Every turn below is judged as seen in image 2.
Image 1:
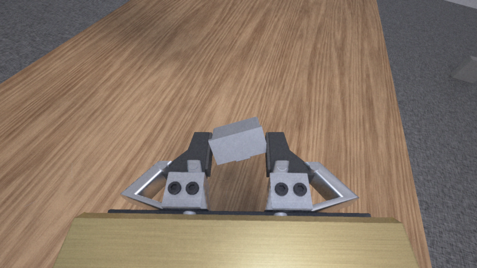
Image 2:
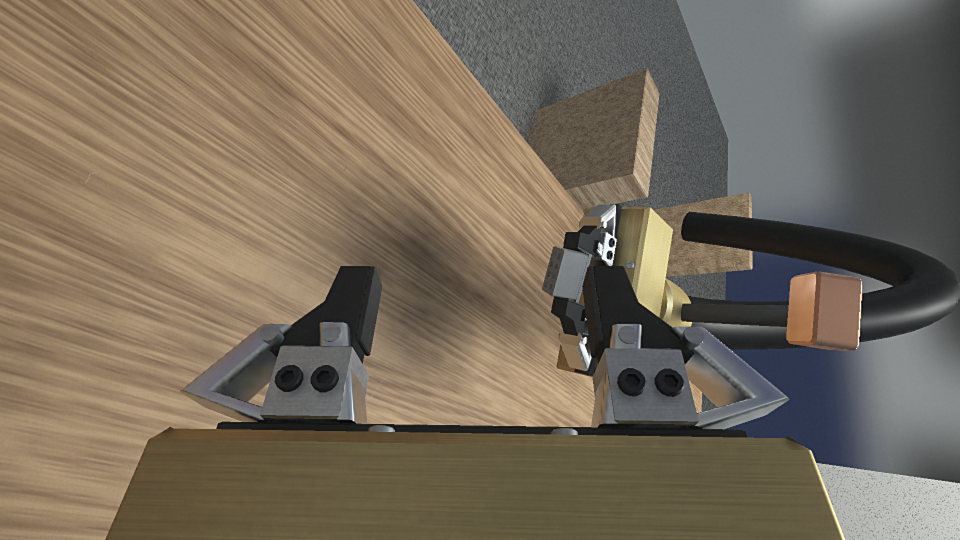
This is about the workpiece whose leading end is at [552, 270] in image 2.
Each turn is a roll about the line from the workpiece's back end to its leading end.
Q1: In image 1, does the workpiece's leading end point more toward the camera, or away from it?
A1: away
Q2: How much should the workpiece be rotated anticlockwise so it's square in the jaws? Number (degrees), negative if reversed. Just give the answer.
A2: 15
